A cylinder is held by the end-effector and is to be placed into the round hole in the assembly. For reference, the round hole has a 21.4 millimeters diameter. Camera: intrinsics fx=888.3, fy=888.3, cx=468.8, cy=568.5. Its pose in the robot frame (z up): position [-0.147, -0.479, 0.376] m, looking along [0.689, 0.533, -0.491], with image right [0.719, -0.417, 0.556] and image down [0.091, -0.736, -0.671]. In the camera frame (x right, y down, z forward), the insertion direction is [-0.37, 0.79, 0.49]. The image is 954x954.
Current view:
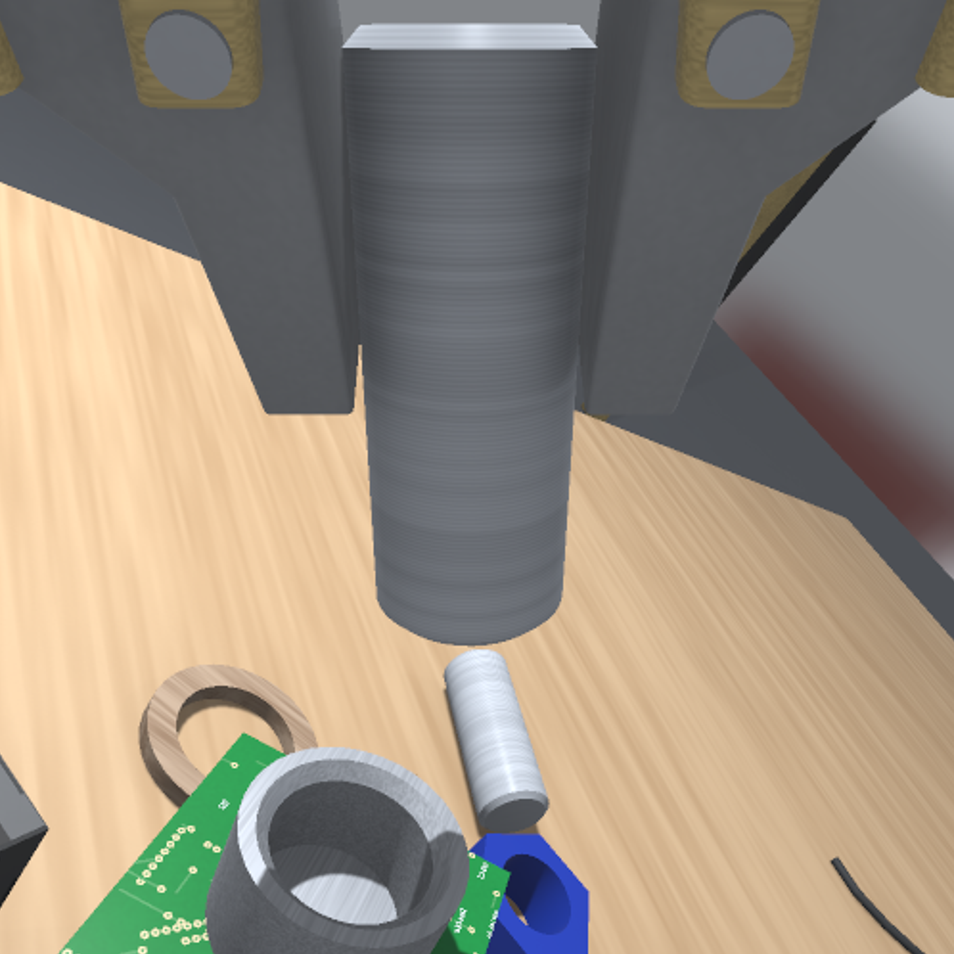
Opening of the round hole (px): [357, 837]
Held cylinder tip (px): [469, 600]
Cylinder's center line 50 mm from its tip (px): [469, 78]
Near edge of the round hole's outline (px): [326, 903]
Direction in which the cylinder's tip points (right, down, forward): [0.00, 0.86, 0.51]
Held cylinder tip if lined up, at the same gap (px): [461, 624]
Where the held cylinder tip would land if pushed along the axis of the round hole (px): [368, 808]

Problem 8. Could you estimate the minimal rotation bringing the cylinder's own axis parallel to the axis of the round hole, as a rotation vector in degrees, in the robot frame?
[13, 18, -1]

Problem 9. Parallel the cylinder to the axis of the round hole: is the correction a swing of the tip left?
Yes

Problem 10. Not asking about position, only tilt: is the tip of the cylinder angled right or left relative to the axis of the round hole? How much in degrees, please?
Right, 22 deg

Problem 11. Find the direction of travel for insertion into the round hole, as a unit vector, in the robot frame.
[0.14, -0.16, -0.98]

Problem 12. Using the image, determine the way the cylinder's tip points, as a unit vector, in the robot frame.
[0.43, -0.36, -0.83]

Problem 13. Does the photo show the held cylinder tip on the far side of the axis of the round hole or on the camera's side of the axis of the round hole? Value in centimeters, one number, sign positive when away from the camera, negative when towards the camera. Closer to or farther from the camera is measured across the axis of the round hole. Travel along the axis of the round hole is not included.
0.5

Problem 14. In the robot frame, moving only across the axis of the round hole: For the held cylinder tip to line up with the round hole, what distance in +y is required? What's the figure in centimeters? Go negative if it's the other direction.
-0.4

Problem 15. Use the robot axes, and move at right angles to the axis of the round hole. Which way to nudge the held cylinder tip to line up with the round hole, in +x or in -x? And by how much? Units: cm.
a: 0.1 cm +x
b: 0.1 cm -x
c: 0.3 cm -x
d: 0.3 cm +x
c
